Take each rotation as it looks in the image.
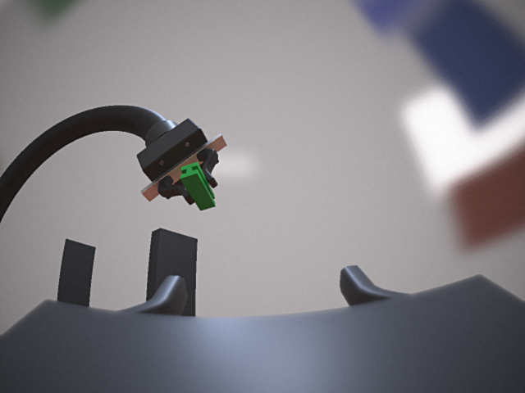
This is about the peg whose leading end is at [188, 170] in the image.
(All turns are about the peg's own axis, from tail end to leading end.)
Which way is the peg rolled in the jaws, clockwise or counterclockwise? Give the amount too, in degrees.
23.9° clockwise
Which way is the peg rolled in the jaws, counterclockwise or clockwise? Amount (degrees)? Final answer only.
23.9° clockwise
